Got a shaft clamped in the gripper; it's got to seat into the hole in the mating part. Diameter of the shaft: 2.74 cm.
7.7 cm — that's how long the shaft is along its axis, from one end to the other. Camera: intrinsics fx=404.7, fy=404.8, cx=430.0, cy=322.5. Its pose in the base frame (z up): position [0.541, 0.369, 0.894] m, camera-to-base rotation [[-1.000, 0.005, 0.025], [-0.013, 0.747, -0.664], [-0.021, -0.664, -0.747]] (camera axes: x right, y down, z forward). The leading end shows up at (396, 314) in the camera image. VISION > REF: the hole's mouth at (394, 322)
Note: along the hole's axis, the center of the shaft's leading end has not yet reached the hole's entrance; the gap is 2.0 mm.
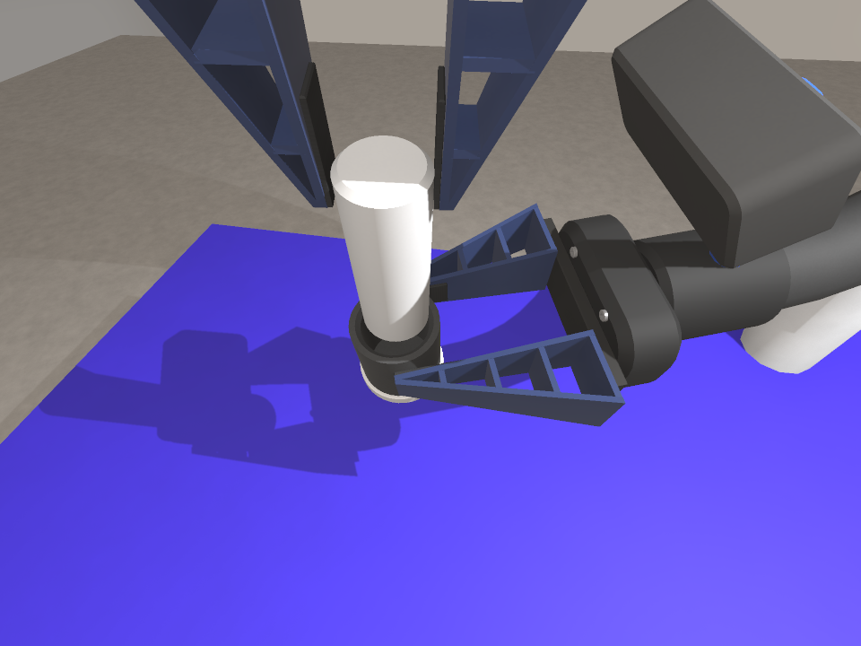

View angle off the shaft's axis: 31°
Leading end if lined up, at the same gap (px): (393, 319)
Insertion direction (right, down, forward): [0.02, 0.51, 0.86]
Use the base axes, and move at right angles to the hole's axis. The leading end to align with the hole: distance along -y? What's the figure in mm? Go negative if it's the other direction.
-2.3
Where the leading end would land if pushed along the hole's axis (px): (396, 317)
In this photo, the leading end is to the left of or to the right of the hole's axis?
Right
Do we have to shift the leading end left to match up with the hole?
Yes
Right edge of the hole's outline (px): (428, 315)
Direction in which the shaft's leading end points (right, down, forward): [-0.03, 0.49, 0.87]
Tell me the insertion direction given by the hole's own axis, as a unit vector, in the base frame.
[0.00, -0.19, -0.98]
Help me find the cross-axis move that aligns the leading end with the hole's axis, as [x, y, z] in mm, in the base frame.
[0.9, 2.3, -0.5]
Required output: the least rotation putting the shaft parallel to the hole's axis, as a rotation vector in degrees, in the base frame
[1, 3, -1]
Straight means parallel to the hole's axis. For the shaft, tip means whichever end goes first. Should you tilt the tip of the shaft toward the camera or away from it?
toward
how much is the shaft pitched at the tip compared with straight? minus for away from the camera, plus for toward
-2°
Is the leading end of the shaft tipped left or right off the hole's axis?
Left
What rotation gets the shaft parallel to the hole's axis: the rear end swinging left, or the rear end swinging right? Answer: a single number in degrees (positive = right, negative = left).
-3
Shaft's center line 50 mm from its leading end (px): (388, 234)
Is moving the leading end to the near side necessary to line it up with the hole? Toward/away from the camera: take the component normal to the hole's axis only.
Yes
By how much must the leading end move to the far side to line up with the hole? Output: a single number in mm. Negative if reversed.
-2.1
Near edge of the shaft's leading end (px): (400, 338)
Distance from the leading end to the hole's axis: 2.5 mm
